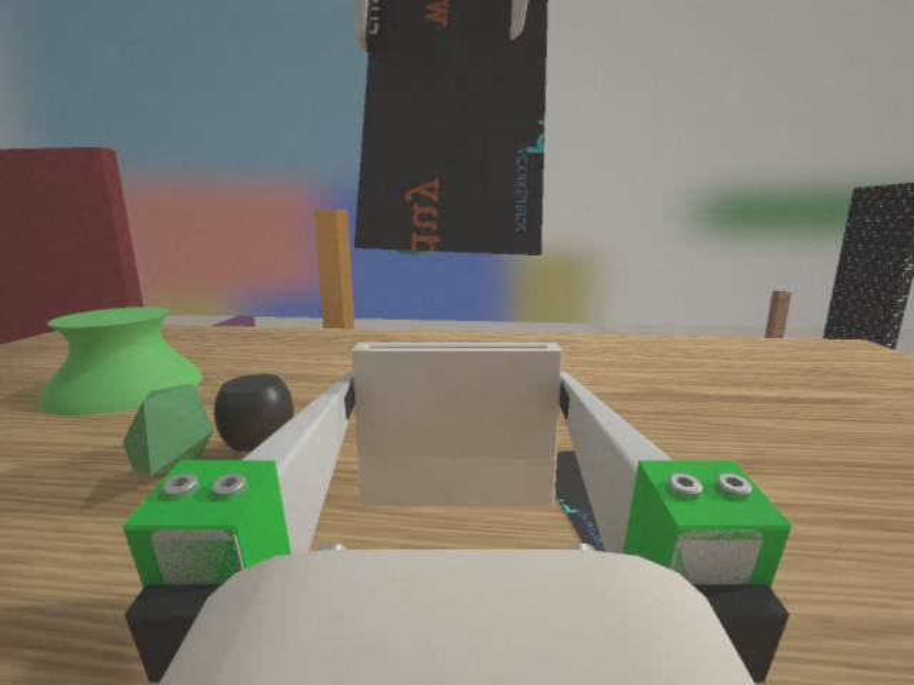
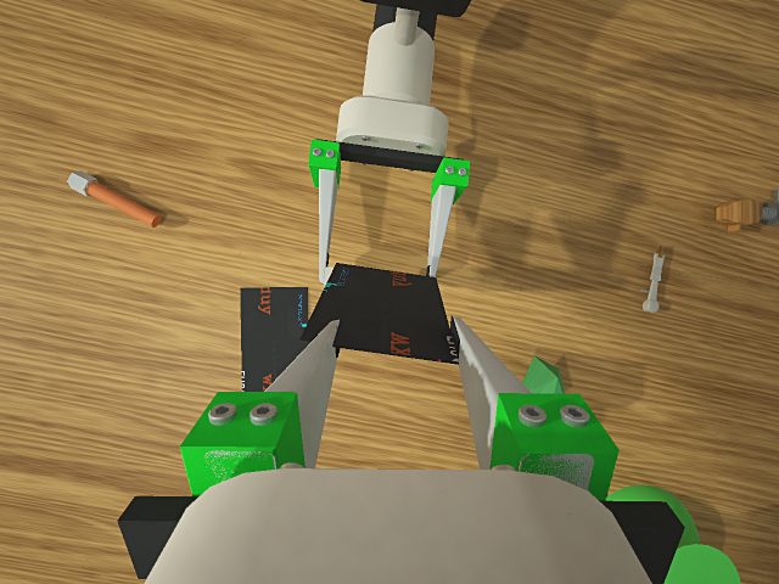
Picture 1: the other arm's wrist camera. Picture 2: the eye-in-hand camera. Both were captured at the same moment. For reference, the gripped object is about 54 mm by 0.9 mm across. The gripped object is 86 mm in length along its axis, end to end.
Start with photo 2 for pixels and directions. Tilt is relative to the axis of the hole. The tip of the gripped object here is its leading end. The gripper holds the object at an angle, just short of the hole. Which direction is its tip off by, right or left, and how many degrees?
Right, 5 degrees
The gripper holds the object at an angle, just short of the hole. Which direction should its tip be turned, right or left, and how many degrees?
Left, 5 degrees
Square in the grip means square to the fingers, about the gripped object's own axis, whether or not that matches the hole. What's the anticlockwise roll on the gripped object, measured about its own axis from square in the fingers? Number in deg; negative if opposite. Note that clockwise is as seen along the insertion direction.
-9
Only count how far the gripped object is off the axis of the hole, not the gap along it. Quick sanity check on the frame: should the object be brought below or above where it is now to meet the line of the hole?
Below
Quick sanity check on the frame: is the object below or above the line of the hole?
Above
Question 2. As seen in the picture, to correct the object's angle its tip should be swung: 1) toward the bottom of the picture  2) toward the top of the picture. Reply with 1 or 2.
1
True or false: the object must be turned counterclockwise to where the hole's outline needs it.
True
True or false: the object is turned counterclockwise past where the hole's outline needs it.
False
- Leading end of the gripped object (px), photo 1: (447, 251)
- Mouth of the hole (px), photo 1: (456, 346)
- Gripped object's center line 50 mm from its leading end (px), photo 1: (455, 90)
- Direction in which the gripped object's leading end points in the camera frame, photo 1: [-0.05, 0.99, -0.12]
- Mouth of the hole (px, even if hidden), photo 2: (377, 282)
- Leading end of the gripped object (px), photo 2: (386, 270)
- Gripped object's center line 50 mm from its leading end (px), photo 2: (383, 308)
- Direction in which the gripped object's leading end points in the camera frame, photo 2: [0.02, -0.37, 0.93]
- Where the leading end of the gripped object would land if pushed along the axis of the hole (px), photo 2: (383, 271)
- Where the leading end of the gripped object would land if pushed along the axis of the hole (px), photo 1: (447, 351)
